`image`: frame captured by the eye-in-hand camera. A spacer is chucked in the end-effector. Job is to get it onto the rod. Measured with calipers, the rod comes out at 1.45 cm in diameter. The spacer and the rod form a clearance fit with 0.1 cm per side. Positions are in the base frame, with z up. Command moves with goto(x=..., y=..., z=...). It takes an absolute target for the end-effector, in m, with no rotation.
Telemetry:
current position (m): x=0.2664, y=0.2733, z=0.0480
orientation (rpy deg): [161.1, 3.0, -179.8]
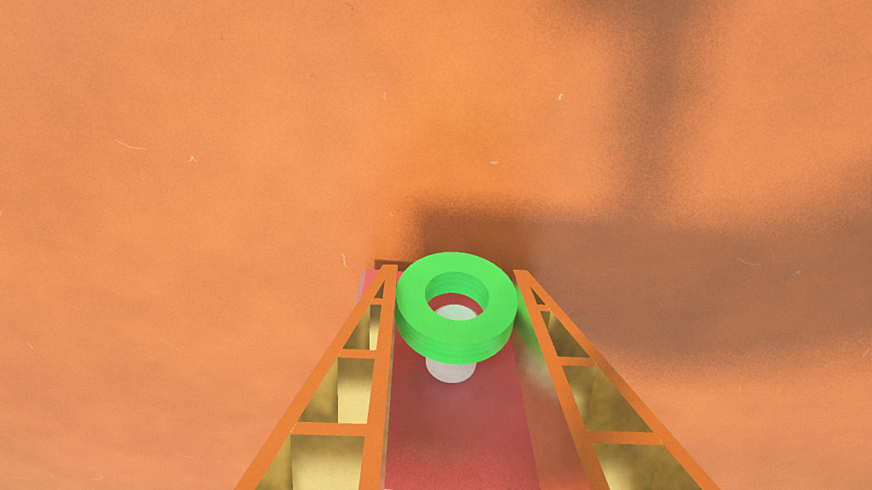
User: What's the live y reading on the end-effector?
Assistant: 0.2733
